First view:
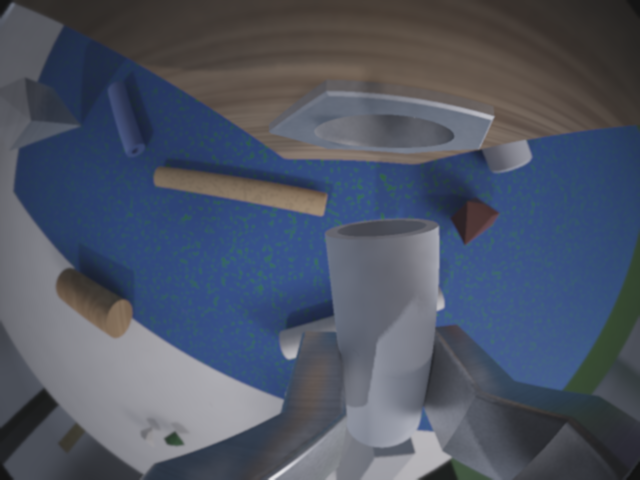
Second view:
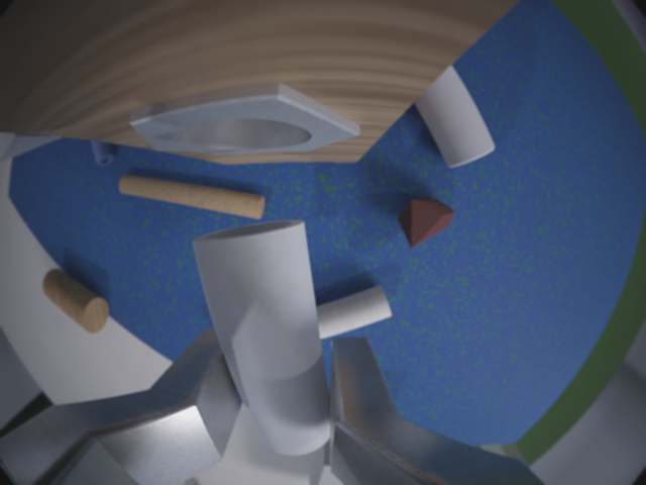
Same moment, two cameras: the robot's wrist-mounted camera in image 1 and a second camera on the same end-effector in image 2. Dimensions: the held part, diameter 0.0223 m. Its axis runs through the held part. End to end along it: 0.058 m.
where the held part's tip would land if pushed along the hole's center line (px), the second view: (247, 140)
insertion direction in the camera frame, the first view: [0.02, -0.98, -0.21]
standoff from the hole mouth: 17.5 mm
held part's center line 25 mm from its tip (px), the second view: (270, 339)
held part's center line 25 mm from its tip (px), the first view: (385, 335)
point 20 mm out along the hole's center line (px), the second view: (243, 243)
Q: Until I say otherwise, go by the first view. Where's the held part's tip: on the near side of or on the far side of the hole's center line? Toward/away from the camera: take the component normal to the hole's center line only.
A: far side
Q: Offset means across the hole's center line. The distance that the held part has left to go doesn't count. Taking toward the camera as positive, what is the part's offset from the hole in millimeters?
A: -2.0 mm
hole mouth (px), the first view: (384, 135)
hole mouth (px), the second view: (242, 138)
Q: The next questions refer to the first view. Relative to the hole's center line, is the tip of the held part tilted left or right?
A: left
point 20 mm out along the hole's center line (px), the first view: (381, 241)
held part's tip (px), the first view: (381, 227)
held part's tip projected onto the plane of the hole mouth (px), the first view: (384, 137)
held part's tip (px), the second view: (247, 229)
